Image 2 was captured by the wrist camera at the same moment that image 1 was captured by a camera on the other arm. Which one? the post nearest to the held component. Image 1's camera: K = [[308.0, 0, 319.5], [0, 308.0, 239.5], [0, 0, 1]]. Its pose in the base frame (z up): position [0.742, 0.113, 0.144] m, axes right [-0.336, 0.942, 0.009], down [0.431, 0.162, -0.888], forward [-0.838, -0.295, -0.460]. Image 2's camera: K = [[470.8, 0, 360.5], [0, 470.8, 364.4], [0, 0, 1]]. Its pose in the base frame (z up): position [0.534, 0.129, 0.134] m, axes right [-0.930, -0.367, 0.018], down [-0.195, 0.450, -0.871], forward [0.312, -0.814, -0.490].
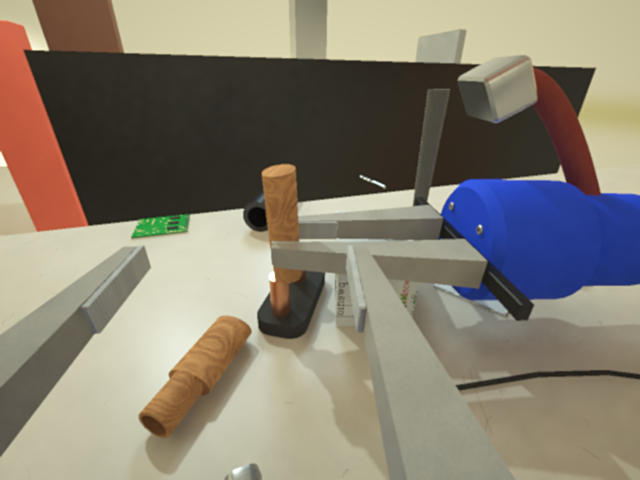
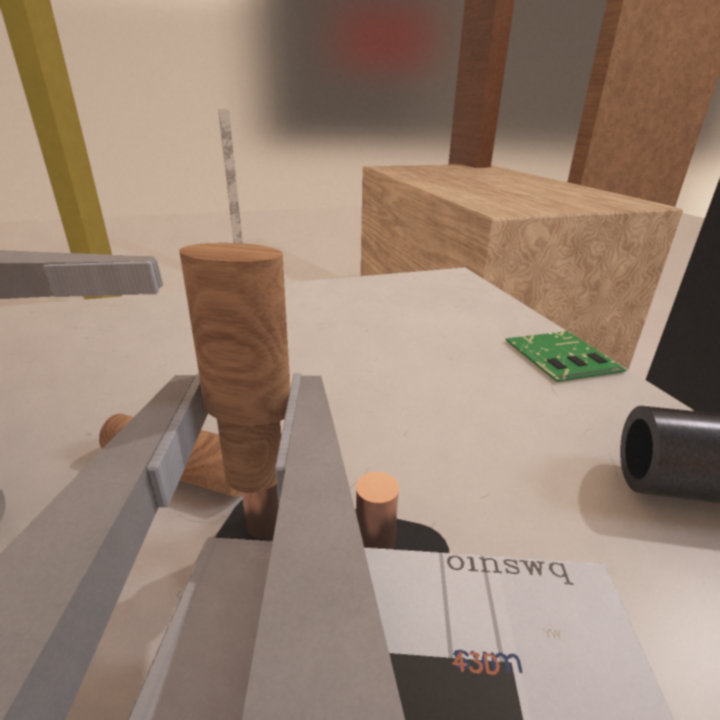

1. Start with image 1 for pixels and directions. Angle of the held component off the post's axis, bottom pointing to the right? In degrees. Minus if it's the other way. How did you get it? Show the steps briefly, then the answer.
Bottom at (287, 275)
50 mm back along its center line: (281, 198)
If it were straight, that would be at (284, 198)
The difference has a component of 2.8 px to the left
At about 1.86 px/mm, that's 2.8 / 1.86 = 1.5 mm
Its rear end leans asin(1.5 / 50) = 2° that way, so its bottom points to the right
Answer: 2

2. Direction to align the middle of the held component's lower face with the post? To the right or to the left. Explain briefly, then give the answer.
Bottom at (287, 275), post at (278, 276)
Gap along the axis ≈ 0.4 mm
Pushed straight on, it lands at (287, 276)
Its miss has a component of 8.9 px to the right
Scale that way ≈ 1.64 px/mm
Offset = 8.9 / 1.64 = 5.4 mm
Answer: Left
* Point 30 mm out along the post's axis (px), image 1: (276, 232)
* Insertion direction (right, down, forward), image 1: [-0.01, 0.89, 0.46]
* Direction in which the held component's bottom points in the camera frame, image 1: [0.02, 0.89, 0.46]
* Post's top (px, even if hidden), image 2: (258, 462)
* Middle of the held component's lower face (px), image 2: (254, 473)
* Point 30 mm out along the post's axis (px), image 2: (249, 377)
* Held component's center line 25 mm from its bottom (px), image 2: (247, 401)
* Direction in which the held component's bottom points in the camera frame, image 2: [-0.02, 0.89, 0.46]
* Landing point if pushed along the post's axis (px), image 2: (255, 474)
